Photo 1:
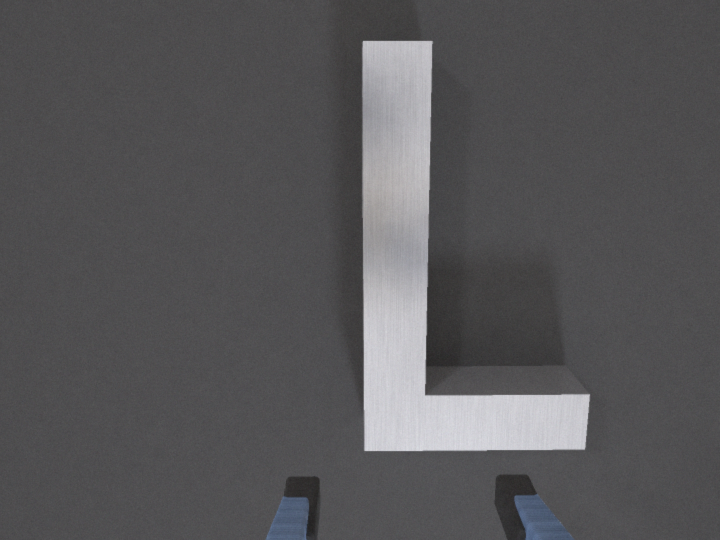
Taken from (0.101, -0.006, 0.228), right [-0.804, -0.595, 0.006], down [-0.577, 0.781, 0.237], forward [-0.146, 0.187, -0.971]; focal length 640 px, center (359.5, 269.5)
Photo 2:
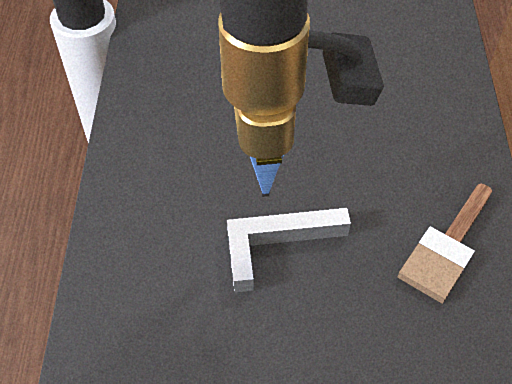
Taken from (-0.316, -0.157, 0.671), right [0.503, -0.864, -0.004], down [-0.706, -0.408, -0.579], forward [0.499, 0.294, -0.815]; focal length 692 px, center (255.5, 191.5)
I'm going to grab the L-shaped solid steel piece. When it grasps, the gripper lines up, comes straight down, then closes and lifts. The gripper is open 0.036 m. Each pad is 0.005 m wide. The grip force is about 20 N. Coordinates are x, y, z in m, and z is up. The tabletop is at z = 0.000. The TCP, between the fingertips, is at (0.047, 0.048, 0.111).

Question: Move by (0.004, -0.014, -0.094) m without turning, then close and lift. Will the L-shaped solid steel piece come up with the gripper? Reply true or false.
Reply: true

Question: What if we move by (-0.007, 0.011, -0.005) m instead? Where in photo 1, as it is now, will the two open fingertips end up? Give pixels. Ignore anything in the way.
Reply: (315, 530) and (480, 529)

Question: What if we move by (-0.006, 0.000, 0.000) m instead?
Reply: (342, 506) and (516, 504)

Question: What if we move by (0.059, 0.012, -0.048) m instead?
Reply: (124, 305) and (258, 304)

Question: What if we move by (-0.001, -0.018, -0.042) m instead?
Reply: (371, 355) and (506, 353)

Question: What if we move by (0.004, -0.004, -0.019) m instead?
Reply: (319, 422) and (474, 421)
